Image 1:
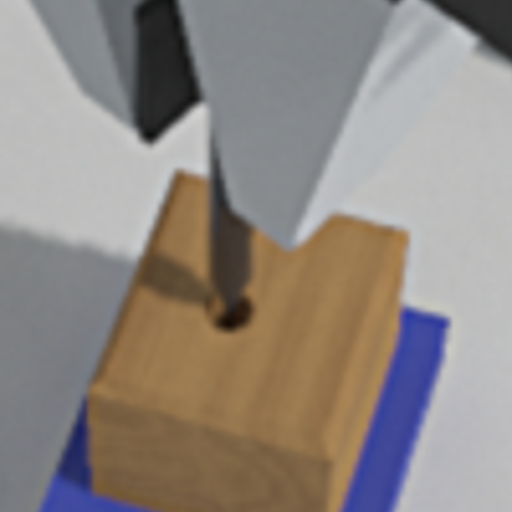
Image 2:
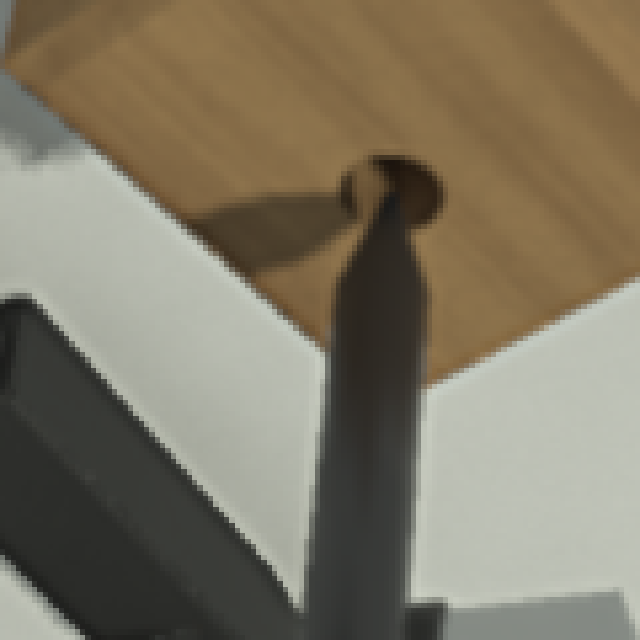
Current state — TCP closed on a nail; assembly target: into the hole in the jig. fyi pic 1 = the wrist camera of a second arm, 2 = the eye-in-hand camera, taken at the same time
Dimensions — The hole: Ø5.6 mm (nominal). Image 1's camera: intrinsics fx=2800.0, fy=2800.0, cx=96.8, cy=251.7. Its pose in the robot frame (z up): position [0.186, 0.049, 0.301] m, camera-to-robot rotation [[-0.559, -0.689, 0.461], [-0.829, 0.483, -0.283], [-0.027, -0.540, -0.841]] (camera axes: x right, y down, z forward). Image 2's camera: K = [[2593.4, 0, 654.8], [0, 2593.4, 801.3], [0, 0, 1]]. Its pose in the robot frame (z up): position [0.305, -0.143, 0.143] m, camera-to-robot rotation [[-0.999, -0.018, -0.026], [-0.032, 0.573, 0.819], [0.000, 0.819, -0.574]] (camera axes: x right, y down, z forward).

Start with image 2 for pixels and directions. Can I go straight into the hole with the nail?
Yes. It's lined up and straight, so guide it straight in.
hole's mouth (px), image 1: [229, 310]
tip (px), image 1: [229, 309]
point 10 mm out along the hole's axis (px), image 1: [230, 261]
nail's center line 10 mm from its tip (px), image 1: [230, 260]
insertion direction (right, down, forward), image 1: [0.03, 0.54, 0.84]
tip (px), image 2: [390, 196]
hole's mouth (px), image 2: [392, 194]
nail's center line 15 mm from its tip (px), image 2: [373, 401]
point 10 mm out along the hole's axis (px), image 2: [380, 328]
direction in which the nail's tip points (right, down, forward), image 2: [0.00, -0.82, 0.57]
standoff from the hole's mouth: 0.1 mm
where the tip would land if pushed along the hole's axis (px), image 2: [390, 194]
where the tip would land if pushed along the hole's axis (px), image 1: [229, 309]
